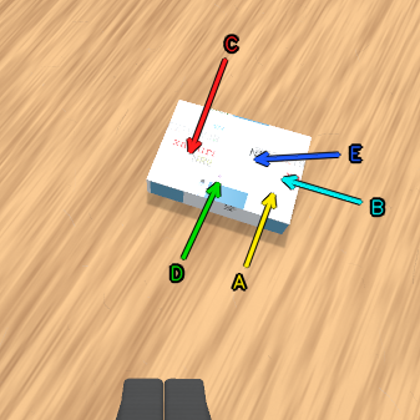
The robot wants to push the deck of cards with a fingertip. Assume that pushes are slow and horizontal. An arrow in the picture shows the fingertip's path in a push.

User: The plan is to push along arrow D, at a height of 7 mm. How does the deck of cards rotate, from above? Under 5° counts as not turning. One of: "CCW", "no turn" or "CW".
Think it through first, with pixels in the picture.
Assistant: The push goes from [183, 257] to [217, 184].
In the picture, it goes mostly up.
The center of mass is at [228, 164].
The push's line passes through the center of mass.
Pushing up, through the center of mass, slides it with almost no turn.
Answer: no turn
